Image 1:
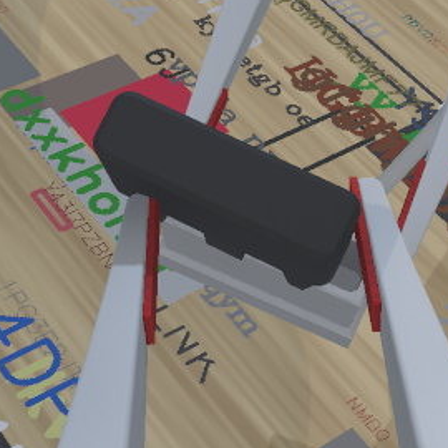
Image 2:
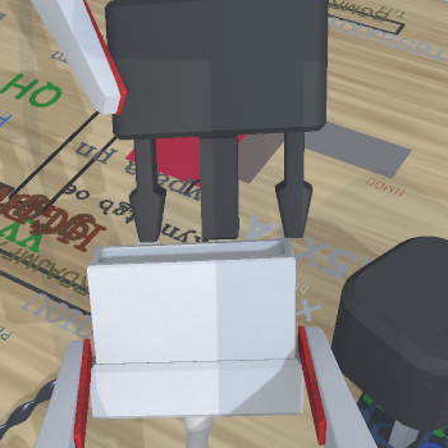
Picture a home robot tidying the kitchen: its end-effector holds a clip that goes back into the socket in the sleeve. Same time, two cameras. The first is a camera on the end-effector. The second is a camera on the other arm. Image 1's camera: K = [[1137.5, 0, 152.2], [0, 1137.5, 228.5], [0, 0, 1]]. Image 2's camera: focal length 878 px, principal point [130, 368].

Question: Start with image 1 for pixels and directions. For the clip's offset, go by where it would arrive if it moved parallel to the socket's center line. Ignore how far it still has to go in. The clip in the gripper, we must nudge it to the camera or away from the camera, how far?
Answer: Away from the camera, 1 mm.

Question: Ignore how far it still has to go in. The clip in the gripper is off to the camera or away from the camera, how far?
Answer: To the camera, 1 mm.

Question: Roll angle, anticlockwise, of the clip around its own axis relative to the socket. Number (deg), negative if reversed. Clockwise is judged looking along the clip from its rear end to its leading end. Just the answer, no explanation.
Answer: -2

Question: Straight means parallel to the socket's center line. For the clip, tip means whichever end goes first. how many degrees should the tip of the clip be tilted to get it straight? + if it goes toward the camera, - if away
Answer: +4°

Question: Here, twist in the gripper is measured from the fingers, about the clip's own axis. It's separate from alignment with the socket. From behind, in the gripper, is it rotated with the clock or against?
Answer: with

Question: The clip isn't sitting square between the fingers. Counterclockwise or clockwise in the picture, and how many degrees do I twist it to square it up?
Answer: Counterclockwise, 30°

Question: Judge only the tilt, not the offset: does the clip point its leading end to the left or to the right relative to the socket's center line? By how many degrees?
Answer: right, 2 degrees

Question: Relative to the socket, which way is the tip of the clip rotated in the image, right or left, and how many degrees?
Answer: Right, 2 degrees

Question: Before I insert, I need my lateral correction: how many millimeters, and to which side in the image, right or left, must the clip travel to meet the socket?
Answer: 6 mm, right

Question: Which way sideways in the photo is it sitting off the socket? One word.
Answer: left
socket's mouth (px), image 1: [272, 231]
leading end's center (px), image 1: [233, 233]
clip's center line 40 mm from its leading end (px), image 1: [224, 174]
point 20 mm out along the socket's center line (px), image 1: [276, 197]
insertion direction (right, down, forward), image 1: [0.06, 0.27, 0.96]
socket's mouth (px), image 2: [190, 251]
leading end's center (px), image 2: [220, 235]
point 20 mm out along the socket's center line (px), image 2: [185, 141]
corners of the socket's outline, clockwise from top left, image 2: [101, 248], [283, 240], [286, 255], [95, 263]
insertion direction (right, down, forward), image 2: [0.07, 0.90, 0.44]
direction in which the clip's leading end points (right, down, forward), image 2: [0.06, 0.93, 0.37]
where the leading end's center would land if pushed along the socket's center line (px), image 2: [221, 244]
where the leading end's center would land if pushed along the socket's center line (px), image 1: [233, 236]
